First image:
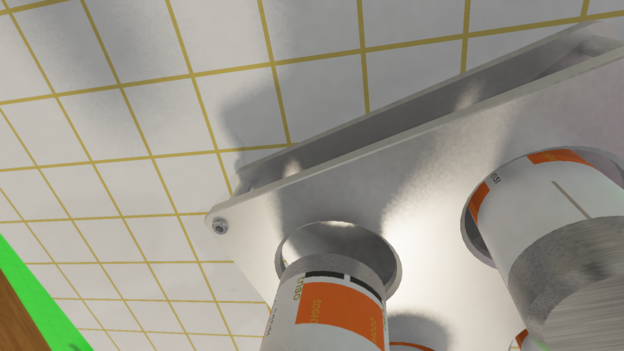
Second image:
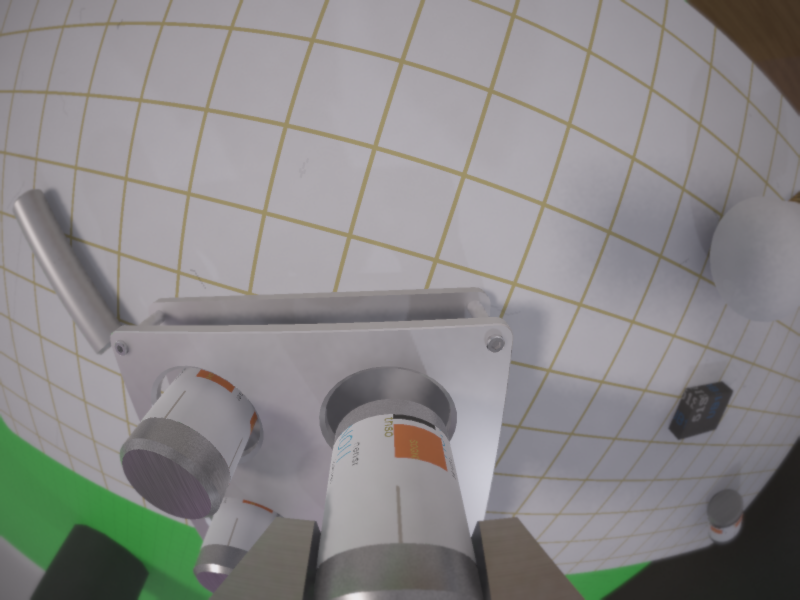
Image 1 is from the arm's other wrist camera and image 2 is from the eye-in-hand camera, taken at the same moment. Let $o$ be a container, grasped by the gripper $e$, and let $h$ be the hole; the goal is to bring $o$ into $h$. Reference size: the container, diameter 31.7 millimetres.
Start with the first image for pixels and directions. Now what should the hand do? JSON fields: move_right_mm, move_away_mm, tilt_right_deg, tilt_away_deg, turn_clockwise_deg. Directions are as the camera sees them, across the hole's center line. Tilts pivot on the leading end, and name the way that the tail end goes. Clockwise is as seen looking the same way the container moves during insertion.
{"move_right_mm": 0.9, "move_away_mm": 0.5, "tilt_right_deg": 0, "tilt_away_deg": 0, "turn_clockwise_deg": 0}
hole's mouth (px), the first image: [336, 271]
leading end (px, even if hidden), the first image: [332, 287]
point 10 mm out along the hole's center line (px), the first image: [334, 296]
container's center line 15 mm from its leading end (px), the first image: [326, 332]
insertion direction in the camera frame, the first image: [0.15, -0.49, 0.86]
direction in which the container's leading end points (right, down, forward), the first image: [0.15, -0.49, 0.86]
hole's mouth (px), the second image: [388, 424]
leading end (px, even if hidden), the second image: [391, 439]
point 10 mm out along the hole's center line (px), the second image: [388, 447]
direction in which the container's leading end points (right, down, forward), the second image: [-0.03, -0.32, 0.95]
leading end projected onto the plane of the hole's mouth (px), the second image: [391, 423]
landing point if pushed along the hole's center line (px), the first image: [333, 269]
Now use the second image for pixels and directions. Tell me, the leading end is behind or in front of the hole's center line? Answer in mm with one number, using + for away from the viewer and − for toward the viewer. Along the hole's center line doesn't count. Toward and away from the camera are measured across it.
-1
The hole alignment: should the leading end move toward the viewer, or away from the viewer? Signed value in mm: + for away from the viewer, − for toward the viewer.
1
